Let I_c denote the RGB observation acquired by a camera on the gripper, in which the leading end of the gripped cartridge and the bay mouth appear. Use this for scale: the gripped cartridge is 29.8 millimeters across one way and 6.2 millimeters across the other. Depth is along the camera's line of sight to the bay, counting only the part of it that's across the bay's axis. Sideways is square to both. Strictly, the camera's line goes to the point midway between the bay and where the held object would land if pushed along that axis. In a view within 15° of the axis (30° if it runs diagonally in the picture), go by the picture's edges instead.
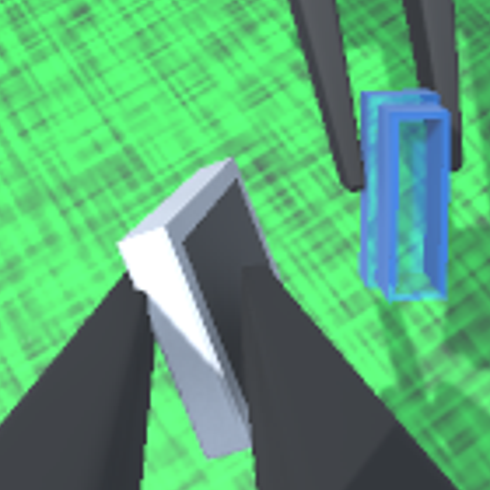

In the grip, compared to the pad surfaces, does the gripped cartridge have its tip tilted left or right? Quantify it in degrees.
11° right

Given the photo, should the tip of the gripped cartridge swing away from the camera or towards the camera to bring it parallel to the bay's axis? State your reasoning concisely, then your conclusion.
Tip at (248, 242)
50 mm back along its center line: (193, 335)
If it were straight, that would be at (269, 338)
The difference has a component of 38.4 px towards the camera
At about 7.58 px/mm, that's 38.4 / 7.58 = 5.1 mm
Its rear end leans asin(5.1 / 50) = 6° that way, so its tip points away from the camera
So: towards

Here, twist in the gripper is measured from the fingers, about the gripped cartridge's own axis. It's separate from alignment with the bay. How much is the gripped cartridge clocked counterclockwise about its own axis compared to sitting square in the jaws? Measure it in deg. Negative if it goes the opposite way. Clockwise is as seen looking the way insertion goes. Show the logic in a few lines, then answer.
Across its tip, its midline runs from (218, 165) to (277, 316)
Square in the fingers, that would run from (248, 160) to (248, 320)
So it's rolled about 21° counterclockwise
So: 21

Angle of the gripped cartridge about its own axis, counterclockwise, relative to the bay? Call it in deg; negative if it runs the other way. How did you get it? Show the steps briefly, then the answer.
Across its tip, its midline runs from (218, 165) to (277, 316)
Matched to the bay, that would run from (248, 160) to (248, 320)
So it's rolled about 21° counterclockwise
So: 21

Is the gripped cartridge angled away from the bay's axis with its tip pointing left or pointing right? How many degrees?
9° right

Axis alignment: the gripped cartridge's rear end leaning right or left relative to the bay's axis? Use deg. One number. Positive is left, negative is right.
9

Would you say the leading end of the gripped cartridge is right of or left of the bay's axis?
left

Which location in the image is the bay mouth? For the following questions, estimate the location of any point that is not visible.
(419, 207)

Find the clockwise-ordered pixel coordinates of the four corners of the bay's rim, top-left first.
(399, 120), (442, 119), (438, 291), (396, 294)

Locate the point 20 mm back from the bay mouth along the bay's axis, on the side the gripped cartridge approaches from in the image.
(446, 234)

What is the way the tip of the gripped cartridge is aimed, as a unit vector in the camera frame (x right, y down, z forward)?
[0.24, -0.01, 0.97]

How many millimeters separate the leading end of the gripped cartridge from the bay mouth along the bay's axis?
3.7 mm

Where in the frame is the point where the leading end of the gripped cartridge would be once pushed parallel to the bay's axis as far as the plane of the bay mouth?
(247, 237)
